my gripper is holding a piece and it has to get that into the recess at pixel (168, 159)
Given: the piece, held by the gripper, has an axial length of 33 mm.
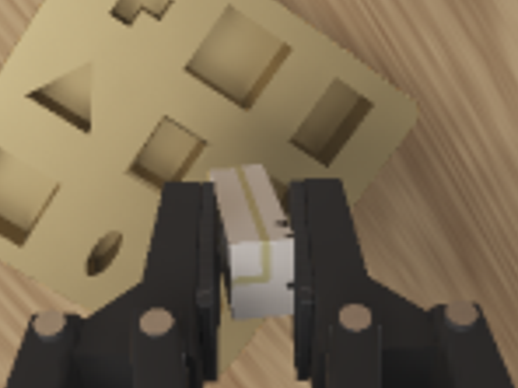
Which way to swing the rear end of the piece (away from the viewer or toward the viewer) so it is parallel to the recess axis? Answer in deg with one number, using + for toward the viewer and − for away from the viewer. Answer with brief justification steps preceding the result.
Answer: If it were straight, the piece would be seen about 21° from end-on
It's seen about 25° from end-on
Its rear end leans 25 - 21 = 4° away from the viewer, so its tip points toward the viewer
Final answer: 4

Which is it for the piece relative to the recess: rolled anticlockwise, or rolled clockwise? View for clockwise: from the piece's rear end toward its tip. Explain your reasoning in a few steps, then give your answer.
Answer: Across its tip, its midline runs from (210, 201) to (262, 196)
Matched to the recess, that would run from (214, 186) to (257, 212)
So it's rolled about 38° anticlockwise
Final answer: Anticlockwise

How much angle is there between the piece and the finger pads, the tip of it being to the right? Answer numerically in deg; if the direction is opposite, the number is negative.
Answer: -8

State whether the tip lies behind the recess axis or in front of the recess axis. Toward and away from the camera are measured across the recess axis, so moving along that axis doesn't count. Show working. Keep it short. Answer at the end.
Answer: Tip at (236, 199), recess at (168, 159)
Gap along the axis ≈ 44.0 mm
Pushed straight in, it lands at (214, 138)
Its miss has a component of 9.3 px toward the viewer
Scale that way ≈ 3.86 px/mm
Offset = 9.3 / 3.86 = 2.4 mm
Final answer: In front
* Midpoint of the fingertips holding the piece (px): (253, 222)
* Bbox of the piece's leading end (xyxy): [208, 163, 263, 233]
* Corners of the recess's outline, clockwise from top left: (165, 119), (207, 146), (171, 197), (129, 172)
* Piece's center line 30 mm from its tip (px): (260, 272)
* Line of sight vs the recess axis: 17°
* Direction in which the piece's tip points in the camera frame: [-0.13, -0.40, 0.91]
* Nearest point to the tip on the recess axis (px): (177, 225)
